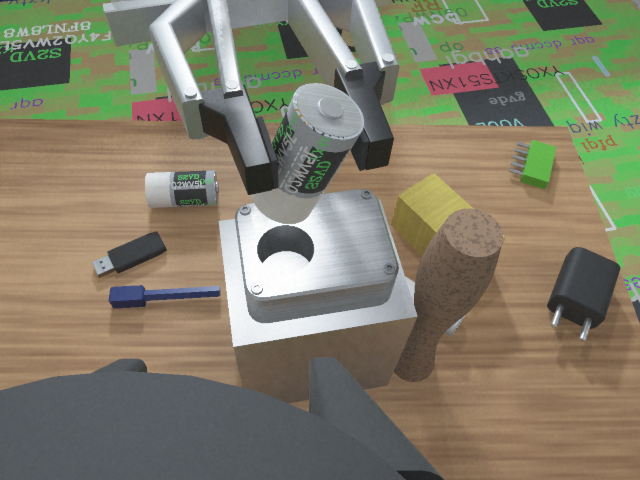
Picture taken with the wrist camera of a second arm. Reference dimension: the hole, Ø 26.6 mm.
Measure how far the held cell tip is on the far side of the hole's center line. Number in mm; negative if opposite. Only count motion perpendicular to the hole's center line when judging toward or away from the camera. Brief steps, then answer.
Tip at [282, 198], hole at [285, 248]
Gap along the axis ≈ 37.8 mm
Pushed straight in, it lands at [283, 248]
Its miss has a component of 0.2 px further from the camera
Scale that way ≈ 1.83 px/mm
Offset = 0.2 / 1.83 = 0.1 mm
Final answer: 0.1
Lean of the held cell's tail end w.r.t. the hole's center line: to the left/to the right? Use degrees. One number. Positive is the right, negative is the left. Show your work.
Tip at [282, 198]
50 mm back along its center line: [329, 110]
If it were straight, that would be at [279, 105]
The difference has a component of 50.6 px to the right
At about 3.01 px/mm, that's 50.6 / 3.01 = 16.8 mm
Its tail end leans asin(16.8 / 50) = 20° that way, so its tip points to the left
Final answer: 20
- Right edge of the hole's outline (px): [314, 247]
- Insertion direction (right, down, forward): [-0.04, 0.55, 0.84]
